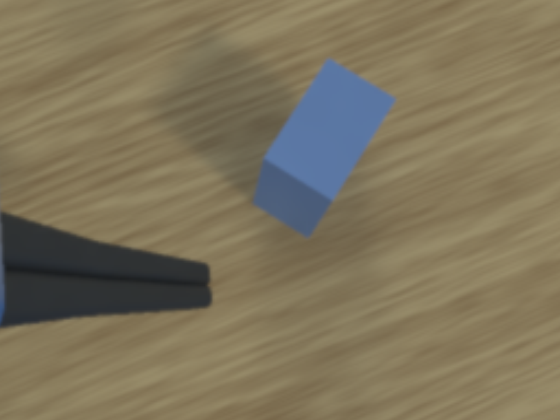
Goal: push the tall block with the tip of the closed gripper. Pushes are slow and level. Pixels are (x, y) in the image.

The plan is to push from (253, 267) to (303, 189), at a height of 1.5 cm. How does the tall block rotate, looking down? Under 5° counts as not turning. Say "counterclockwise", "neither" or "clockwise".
neither

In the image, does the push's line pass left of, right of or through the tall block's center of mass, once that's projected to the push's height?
Through it

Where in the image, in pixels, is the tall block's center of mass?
(317, 156)

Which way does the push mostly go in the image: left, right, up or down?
up
